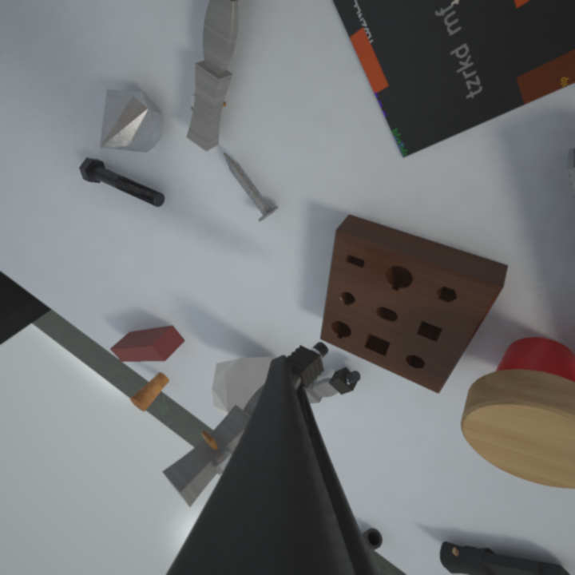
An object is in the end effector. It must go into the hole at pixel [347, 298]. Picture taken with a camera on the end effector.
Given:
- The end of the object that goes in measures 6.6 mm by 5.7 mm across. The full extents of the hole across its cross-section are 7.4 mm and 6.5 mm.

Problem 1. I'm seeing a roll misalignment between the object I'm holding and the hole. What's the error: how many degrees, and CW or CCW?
18° CCW
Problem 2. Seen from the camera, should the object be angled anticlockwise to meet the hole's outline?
No
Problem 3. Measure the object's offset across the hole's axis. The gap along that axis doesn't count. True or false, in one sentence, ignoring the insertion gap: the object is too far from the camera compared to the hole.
True, it is too far from the camera.
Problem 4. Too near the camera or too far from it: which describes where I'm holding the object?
Too far from it.
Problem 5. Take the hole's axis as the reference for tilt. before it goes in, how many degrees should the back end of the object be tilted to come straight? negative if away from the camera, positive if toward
+4°
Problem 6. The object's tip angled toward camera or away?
toward
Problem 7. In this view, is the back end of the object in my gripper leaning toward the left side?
Yes
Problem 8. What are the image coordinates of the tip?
(323,347)
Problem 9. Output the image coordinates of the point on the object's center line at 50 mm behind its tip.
(227,439)
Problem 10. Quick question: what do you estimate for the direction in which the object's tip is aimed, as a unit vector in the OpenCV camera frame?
[0.67, -0.52, 0.53]
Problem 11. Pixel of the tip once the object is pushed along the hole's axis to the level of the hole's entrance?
(346,310)
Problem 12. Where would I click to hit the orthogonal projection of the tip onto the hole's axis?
(323,335)
